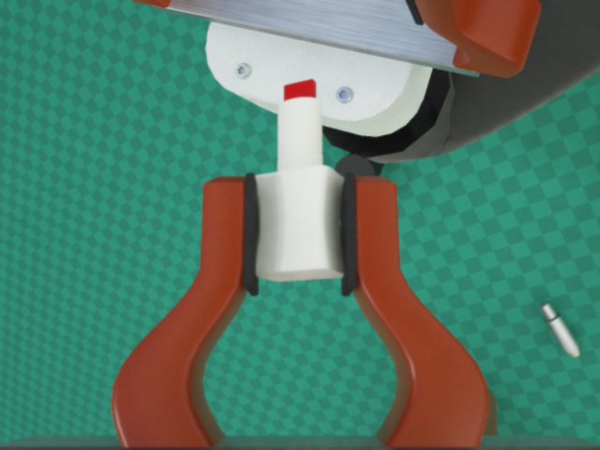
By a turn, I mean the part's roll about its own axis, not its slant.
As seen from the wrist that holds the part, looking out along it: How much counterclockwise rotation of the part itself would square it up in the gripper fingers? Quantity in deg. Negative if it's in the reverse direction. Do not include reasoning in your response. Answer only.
-26

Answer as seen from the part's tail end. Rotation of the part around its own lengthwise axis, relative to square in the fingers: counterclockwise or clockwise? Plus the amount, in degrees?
counterclockwise, 26°
